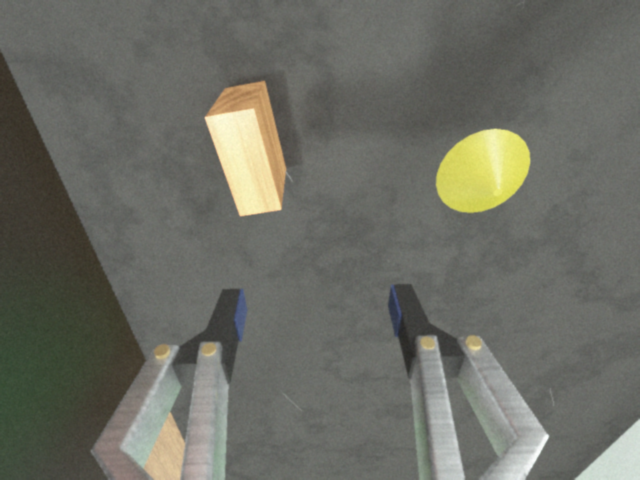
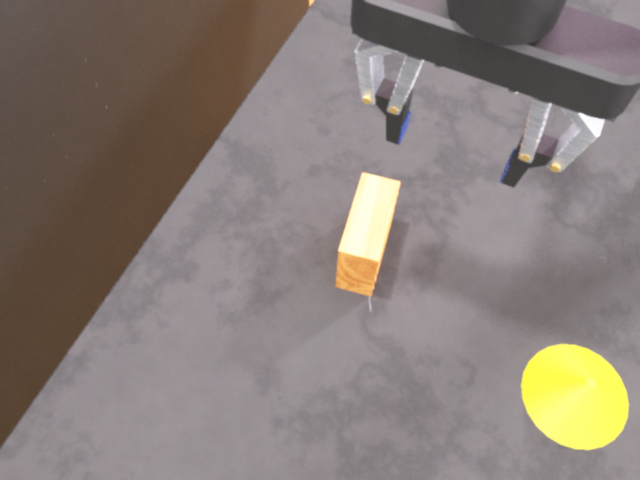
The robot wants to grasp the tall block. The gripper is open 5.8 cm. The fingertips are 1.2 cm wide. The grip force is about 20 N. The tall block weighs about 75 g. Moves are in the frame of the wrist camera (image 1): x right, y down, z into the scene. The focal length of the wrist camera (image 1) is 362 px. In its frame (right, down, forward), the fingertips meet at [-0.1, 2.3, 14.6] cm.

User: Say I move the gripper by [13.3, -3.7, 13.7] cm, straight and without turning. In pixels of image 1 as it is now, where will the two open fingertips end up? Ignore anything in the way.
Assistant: [452, 223] and [525, 221]

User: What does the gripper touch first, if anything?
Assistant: Nothing

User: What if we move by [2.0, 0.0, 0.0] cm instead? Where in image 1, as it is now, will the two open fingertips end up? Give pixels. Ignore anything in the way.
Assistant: [294, 299] and [438, 295]

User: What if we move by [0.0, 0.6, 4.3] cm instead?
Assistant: [262, 297] and [373, 294]

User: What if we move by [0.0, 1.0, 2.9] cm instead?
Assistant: [258, 310] and [377, 306]

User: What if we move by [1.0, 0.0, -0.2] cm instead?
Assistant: [268, 300] and [413, 296]
